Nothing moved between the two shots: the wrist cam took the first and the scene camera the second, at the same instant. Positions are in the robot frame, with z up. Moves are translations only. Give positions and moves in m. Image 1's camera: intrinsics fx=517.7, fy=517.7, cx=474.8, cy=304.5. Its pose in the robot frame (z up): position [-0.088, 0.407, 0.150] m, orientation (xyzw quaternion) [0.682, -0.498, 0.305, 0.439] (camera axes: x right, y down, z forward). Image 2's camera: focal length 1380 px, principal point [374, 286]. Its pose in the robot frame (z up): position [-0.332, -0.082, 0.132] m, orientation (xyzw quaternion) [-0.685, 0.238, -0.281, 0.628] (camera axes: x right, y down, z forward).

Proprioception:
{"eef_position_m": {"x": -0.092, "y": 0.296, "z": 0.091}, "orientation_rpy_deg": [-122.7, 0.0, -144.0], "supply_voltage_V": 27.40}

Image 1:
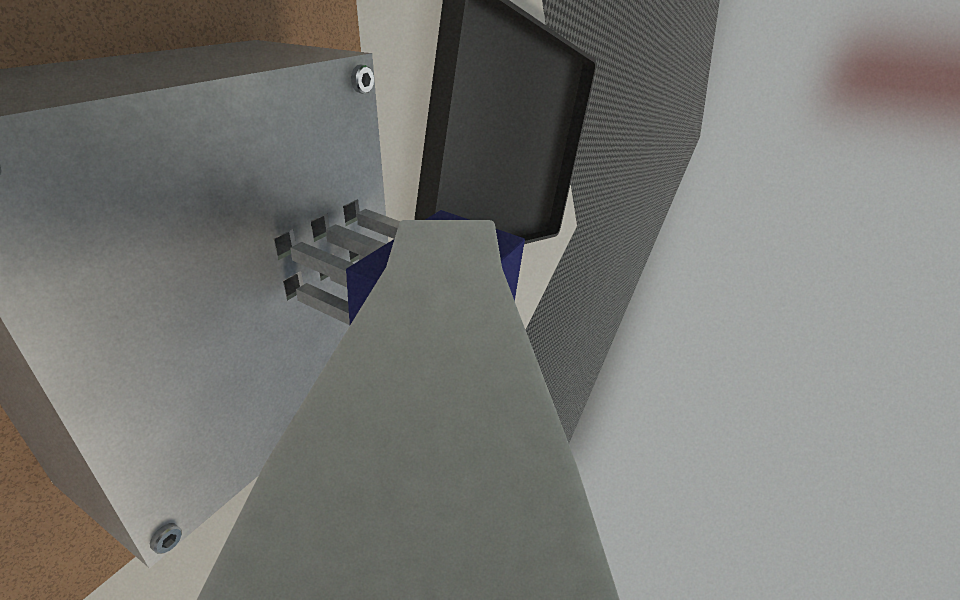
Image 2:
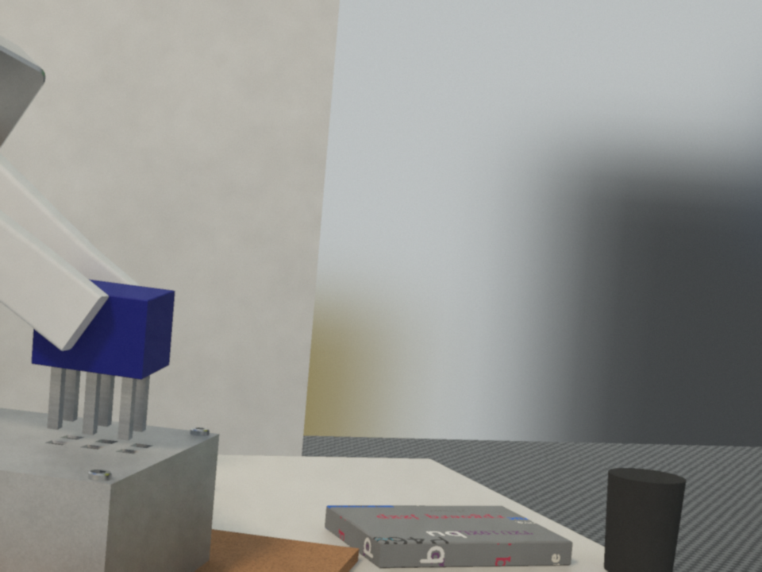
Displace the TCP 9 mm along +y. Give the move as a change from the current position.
{"x": 0.000, "y": 0.009, "z": 0.000}
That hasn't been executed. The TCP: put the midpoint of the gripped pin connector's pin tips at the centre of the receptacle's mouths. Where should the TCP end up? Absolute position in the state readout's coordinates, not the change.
{"x": -0.092, "y": 0.295, "z": 0.086}
